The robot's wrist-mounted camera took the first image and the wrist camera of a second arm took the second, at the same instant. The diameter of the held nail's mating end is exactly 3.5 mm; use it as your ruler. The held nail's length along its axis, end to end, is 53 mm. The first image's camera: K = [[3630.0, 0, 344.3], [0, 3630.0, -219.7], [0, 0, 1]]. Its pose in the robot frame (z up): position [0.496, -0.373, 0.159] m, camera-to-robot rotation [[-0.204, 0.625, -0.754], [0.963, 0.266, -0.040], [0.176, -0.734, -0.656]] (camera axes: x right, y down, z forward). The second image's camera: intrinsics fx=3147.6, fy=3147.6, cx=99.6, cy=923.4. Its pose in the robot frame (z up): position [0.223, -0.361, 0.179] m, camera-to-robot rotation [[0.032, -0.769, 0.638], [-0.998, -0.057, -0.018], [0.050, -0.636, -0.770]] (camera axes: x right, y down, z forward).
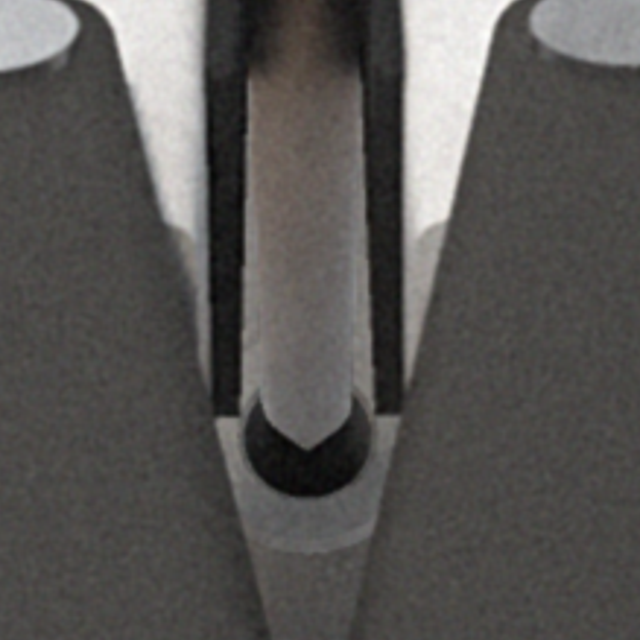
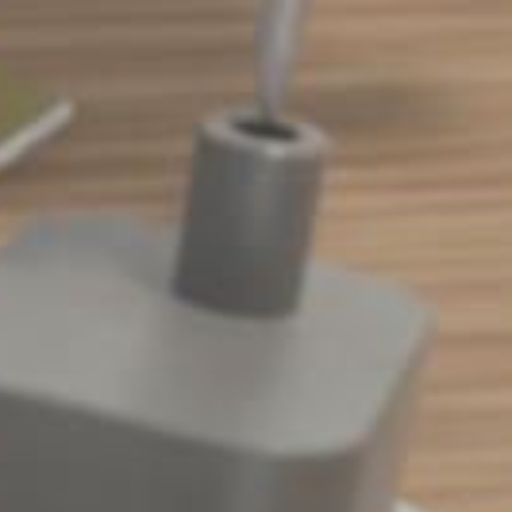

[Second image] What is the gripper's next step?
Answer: It's lined up and straight, so guide it straight in.
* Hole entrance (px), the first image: [307, 434]
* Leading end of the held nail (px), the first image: [307, 443]
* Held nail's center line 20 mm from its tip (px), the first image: [305, 244]
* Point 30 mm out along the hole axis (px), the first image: [304, 115]
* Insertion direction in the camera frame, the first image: [-0.01, 0.50, 0.87]
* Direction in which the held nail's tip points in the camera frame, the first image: [-0.01, 0.50, 0.87]
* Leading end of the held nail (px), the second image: [264, 124]
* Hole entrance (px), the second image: [265, 128]
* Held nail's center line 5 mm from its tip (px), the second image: [277, 53]
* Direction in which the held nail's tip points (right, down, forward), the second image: [-0.15, 0.85, 0.50]
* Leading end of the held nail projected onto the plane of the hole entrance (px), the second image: [264, 126]
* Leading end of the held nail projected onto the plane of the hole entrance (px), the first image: [307, 444]
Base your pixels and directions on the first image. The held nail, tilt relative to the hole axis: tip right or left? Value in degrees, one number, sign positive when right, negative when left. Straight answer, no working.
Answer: 0.0
